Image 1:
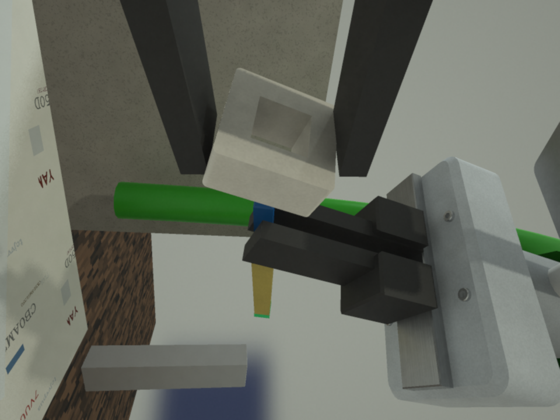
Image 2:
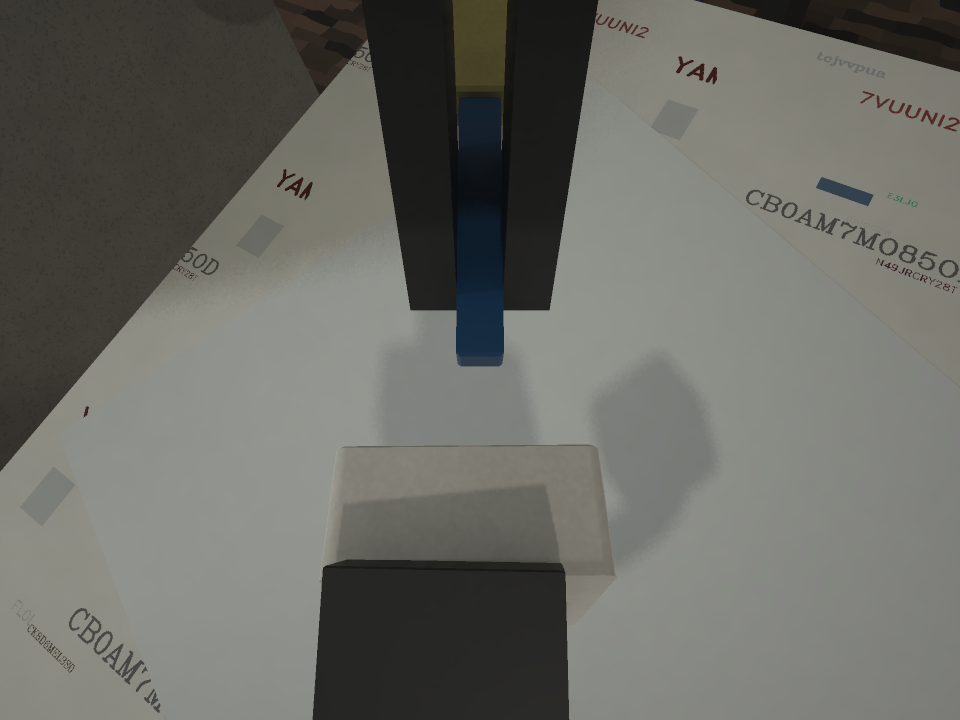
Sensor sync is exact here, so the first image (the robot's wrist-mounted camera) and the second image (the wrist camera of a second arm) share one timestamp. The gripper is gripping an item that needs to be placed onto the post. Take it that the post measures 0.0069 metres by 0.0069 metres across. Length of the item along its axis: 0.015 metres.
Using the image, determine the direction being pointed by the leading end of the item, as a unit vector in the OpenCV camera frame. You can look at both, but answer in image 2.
[-0.01, -0.84, 0.55]
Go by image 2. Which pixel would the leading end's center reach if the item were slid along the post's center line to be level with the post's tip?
(469, 362)
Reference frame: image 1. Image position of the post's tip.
(264, 199)
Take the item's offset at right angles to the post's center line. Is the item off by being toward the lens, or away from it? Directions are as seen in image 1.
Away from the lens, 1.6 mm.
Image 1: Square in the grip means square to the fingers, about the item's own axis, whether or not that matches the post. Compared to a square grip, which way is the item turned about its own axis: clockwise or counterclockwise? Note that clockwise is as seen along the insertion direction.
clockwise
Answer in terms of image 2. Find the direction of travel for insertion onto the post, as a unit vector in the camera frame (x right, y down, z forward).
[0.00, -0.96, 0.26]
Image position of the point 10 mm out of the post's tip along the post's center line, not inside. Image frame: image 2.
(479, 429)
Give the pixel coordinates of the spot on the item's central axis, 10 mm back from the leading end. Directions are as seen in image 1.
(276, 138)
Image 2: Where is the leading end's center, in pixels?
(468, 492)
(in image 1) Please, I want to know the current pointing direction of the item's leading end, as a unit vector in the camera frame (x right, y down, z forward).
[-0.35, 0.46, 0.81]
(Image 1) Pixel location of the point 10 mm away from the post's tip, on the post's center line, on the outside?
(264, 181)
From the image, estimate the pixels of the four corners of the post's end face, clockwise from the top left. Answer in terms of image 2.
(459, 356), (500, 356), (498, 366), (461, 366)
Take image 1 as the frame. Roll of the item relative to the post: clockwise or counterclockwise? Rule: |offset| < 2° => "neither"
neither
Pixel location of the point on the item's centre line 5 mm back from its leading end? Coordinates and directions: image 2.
(468, 527)
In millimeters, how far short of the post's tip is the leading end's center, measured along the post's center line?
18.8 mm
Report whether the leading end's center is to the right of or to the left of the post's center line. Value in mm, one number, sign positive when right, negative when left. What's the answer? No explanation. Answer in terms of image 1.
0.1
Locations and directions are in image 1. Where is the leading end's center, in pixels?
(265, 159)
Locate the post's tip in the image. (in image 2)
(479, 361)
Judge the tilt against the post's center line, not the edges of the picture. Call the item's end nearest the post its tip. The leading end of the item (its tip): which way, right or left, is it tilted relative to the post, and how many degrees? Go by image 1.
Left, 18°
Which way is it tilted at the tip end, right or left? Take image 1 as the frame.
left
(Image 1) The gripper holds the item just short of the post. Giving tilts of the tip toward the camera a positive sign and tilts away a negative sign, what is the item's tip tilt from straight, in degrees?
-3°
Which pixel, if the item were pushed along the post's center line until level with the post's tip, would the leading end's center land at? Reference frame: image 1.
(264, 195)
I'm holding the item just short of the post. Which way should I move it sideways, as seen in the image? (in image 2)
Right.
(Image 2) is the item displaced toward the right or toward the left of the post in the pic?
toward the left
